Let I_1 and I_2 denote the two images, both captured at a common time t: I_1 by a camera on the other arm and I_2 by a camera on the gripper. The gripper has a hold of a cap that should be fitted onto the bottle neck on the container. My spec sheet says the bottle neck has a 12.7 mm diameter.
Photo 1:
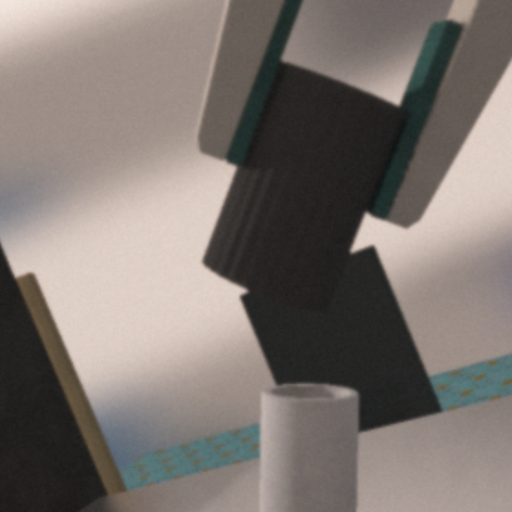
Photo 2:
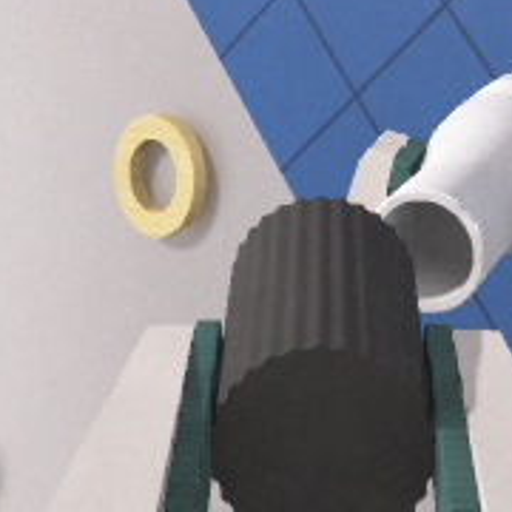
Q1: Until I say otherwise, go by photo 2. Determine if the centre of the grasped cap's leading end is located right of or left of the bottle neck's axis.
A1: Left
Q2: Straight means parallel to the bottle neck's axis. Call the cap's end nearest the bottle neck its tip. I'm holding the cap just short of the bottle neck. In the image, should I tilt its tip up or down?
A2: Down
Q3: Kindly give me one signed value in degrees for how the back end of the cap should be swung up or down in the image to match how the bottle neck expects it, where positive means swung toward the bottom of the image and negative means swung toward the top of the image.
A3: -10.2°
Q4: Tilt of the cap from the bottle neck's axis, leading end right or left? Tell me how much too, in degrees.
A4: 18.3° left
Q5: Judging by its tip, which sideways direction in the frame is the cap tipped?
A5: Left
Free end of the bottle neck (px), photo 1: [310, 391]
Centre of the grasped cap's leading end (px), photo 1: [265, 284]
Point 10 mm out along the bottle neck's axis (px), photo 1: [311, 315]
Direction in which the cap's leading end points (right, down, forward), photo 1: [-0.36, 0.92, 0.13]
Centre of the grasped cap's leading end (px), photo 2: [323, 282]
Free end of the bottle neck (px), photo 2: [423, 251]
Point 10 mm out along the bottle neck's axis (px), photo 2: [397, 278]
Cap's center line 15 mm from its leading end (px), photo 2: [322, 367]
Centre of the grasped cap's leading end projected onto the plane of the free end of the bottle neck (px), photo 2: [366, 243]
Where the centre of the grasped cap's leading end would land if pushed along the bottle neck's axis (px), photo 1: [263, 392]
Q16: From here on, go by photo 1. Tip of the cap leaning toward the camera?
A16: No
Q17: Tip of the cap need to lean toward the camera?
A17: Yes
